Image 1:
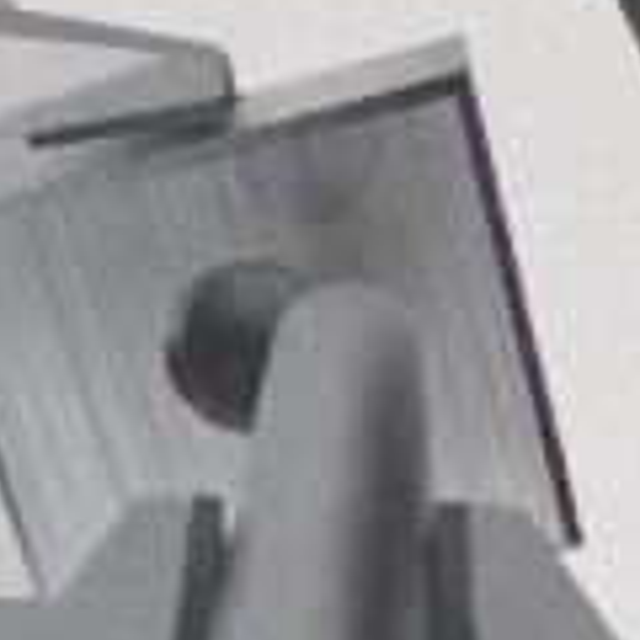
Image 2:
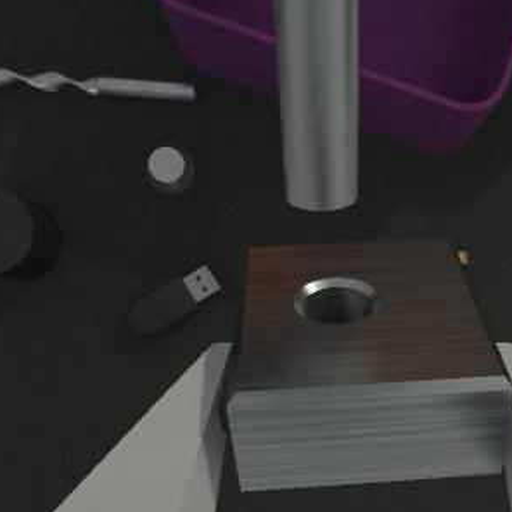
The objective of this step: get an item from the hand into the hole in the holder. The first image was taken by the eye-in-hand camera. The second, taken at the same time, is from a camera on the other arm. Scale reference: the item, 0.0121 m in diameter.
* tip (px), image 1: (350, 361)
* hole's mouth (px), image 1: (254, 349)
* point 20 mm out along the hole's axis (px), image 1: (236, 432)
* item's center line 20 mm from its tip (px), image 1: (340, 460)
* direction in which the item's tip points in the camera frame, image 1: [0.05, -0.42, 0.91]
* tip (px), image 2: (322, 195)
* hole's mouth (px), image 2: (337, 299)
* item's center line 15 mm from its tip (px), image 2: (319, 102)
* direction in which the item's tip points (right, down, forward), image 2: [-0.01, 0.78, 0.63]
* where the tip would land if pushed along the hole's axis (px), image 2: (325, 274)
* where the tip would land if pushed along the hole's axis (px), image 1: (355, 305)
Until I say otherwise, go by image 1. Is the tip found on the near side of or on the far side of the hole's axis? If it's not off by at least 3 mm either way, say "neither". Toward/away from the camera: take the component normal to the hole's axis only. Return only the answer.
near side
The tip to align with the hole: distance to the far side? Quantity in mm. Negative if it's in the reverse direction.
5
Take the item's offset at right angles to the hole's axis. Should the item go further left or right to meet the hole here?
left
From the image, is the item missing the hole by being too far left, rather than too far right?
No
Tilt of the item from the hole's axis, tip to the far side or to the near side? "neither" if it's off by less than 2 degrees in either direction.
neither
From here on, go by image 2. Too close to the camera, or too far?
Too far.
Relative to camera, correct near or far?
Near
